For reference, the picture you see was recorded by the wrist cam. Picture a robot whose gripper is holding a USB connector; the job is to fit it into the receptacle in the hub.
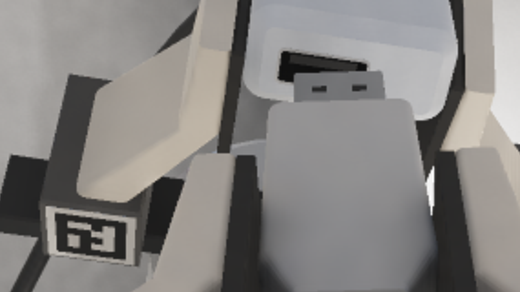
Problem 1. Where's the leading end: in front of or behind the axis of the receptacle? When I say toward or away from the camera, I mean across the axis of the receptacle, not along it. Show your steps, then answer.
Leading end at (338, 86), receptacle at (322, 71)
Gap along the axis ≈ 7.2 mm
Pushed straight in, it lands at (338, 60)
Its miss has a component of 11.1 px toward the viewer
Scale that way ≈ 6.28 px/mm
Offset = 11.1 / 6.28 = 1.8 mm
=> in front
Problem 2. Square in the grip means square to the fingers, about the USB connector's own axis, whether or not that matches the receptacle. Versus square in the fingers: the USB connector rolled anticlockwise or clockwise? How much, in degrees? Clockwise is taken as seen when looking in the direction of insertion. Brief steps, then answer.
Across its leading end, its midline runs from (294, 88) to (382, 85)
Square in the fingers, that would run from (294, 88) to (382, 85)
So it's rolled about 0°
=> 0 degrees
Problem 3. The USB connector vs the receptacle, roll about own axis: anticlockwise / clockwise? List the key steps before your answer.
Across its leading end, its midline runs from (294, 88) to (382, 85)
Matched to the receptacle, that would run from (295, 80) to (381, 93)
So it's rolled about 11° anticlockwise
=> anticlockwise
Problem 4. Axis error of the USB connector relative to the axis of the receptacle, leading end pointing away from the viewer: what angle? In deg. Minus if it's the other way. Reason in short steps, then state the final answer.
If it were straight, the USB connector would be seen about 30° from end-on
It's seen about 24° from end-on
Its rear end leans 30 - 24 = 6° toward the viewer, so its leading end points away from the viewer
=> 6
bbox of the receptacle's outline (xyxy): [277, 50, 368, 92]
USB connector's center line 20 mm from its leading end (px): (342, 154)
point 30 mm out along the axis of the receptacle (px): (321, 194)
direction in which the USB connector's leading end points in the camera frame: [-0.03, -0.56, 0.83]
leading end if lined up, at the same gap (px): (322, 97)
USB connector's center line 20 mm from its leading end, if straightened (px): (339, 169)
